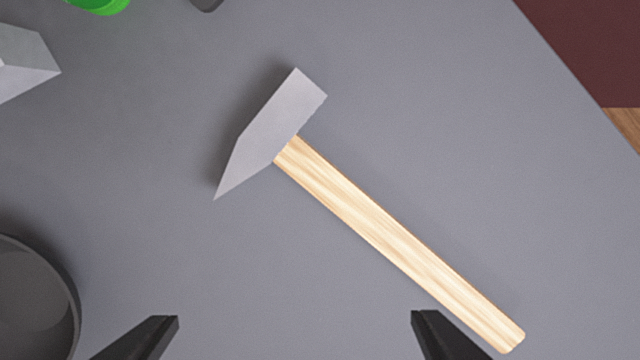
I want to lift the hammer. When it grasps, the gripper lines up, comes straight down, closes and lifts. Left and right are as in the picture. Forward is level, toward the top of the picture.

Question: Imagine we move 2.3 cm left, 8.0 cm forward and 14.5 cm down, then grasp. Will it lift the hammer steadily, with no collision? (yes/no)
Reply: no
